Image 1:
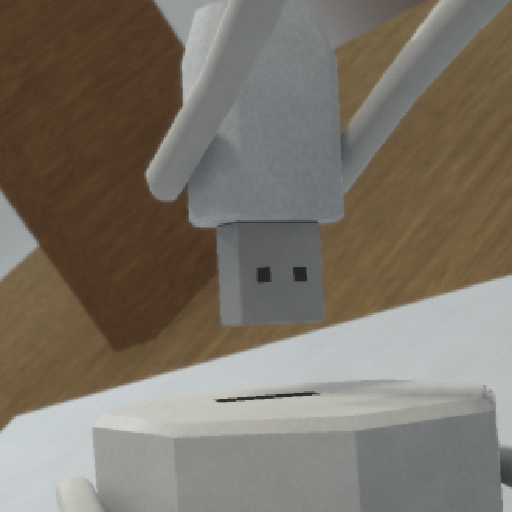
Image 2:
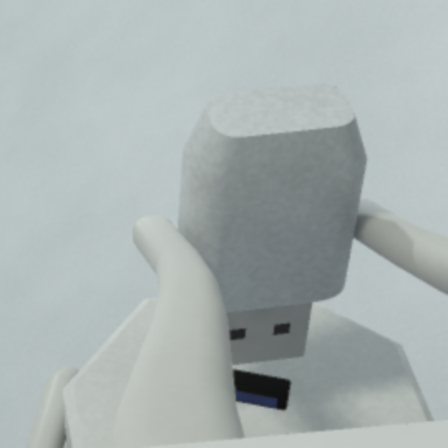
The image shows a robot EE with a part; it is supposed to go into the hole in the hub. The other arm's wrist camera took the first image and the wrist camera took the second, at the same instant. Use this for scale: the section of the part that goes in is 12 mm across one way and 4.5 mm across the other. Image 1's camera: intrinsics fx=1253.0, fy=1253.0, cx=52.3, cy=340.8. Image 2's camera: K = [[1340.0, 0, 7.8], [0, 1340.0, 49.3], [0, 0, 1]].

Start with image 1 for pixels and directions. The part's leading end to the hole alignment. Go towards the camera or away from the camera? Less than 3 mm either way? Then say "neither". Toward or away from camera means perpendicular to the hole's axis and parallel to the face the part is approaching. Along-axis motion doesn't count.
neither
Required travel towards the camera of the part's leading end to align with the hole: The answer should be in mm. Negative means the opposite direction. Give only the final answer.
-1
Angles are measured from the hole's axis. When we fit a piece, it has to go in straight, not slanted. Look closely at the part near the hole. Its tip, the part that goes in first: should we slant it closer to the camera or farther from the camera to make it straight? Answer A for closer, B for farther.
B
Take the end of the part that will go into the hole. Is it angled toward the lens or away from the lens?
Toward the lens
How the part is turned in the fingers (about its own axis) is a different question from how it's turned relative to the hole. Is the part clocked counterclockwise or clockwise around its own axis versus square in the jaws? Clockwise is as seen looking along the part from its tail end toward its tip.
counterclockwise
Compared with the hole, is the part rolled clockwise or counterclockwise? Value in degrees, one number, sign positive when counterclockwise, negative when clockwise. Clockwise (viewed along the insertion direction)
23.8
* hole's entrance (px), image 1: (266, 397)
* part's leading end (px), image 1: (272, 323)
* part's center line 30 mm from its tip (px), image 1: (260, 72)
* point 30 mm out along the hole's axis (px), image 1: (248, 146)
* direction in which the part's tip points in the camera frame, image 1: [0.05, 1.00, -0.01]
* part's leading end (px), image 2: (250, 349)
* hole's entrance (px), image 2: (239, 385)
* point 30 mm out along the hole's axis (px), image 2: (250, 217)
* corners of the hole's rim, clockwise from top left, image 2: (193, 361), (291, 379), (286, 411), (186, 391)
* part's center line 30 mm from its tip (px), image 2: (273, 162)
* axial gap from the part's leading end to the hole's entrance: 9 mm
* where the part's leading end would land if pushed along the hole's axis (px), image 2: (247, 394)
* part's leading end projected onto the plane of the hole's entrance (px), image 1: (278, 396)
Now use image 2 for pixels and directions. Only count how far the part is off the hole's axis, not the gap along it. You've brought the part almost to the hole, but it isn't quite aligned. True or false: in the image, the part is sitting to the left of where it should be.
False
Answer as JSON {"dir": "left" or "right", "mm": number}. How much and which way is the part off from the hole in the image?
{"dir": "right", "mm": 1}
